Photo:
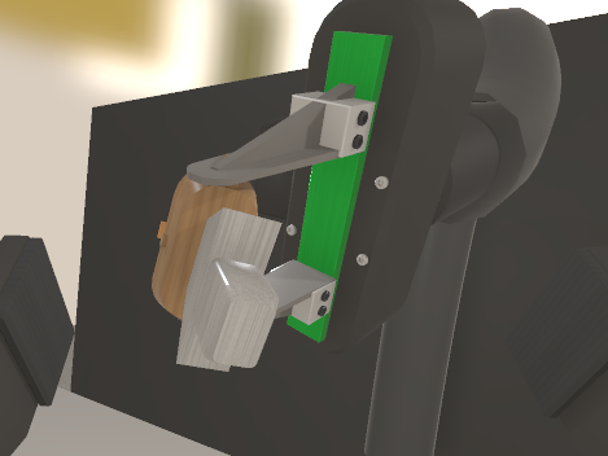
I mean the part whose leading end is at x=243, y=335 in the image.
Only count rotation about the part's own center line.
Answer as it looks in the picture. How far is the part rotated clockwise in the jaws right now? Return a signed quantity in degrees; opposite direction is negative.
16
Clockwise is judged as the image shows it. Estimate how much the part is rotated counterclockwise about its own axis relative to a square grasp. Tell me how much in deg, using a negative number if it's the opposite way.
-16
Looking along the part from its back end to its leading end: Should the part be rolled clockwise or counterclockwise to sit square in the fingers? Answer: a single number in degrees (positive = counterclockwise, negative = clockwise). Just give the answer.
-16
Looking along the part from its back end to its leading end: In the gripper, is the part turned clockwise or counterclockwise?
Counterclockwise
